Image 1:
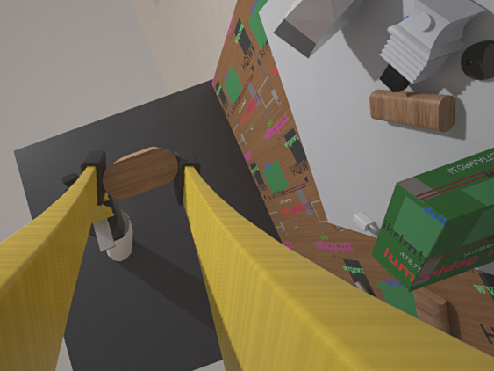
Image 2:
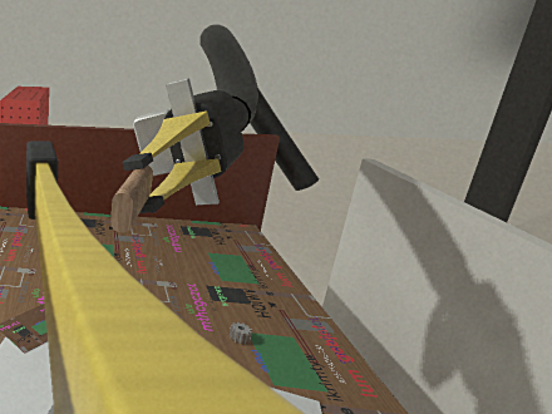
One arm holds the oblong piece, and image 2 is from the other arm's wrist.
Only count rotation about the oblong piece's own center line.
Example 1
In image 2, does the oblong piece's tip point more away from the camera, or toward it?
toward
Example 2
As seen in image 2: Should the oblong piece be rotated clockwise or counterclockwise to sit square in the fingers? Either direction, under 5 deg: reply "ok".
counterclockwise
